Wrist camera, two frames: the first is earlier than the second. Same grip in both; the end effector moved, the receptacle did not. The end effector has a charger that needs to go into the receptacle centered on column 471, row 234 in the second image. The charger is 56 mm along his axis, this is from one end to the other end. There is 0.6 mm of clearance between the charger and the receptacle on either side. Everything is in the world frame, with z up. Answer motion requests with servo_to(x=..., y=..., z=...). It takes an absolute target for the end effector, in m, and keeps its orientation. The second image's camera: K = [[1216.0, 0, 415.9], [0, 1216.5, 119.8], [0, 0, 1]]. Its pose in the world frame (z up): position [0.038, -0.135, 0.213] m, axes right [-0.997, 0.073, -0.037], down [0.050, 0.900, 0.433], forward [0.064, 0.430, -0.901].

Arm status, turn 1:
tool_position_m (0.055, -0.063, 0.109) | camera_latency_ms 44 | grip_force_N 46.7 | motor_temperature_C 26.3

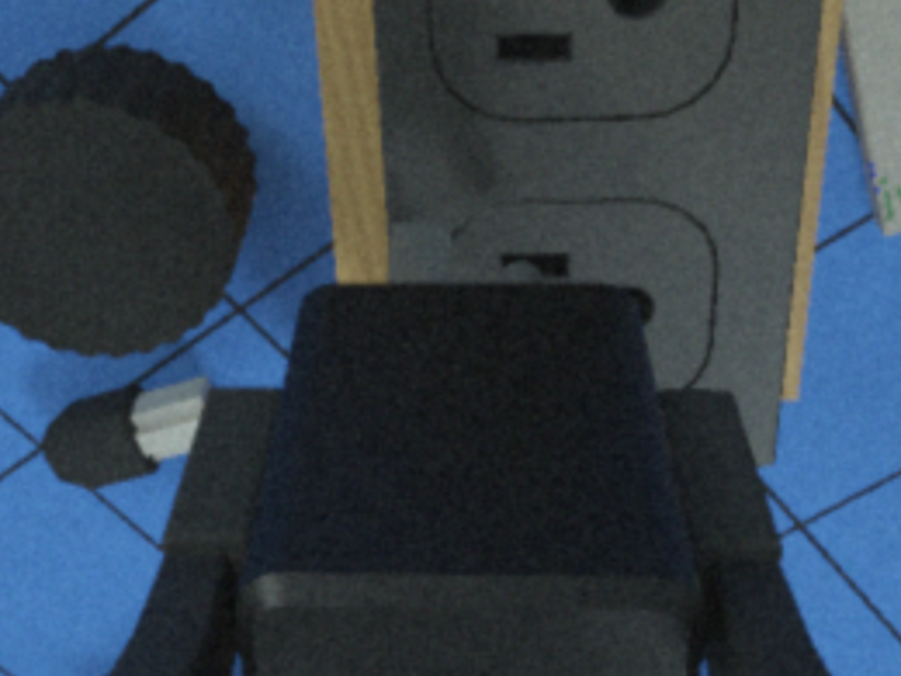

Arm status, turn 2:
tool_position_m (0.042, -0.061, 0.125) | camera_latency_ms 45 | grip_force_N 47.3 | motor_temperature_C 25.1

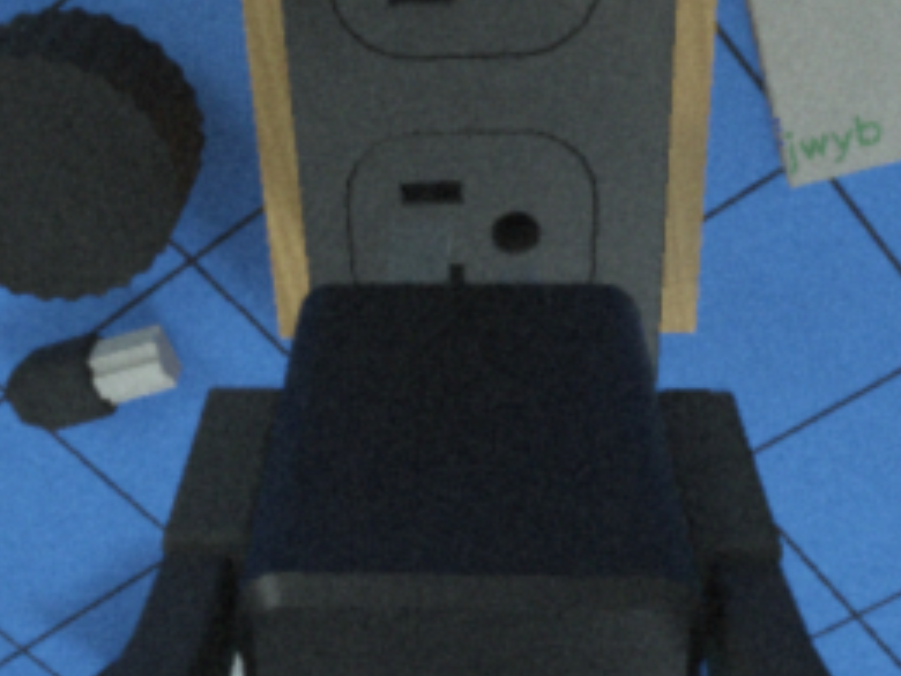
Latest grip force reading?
47.3 N

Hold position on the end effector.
servo_to(x=0.042, y=-0.061, z=0.125)

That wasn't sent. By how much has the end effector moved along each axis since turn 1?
(-0.013, 0.002, 0.016)

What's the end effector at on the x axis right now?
0.042
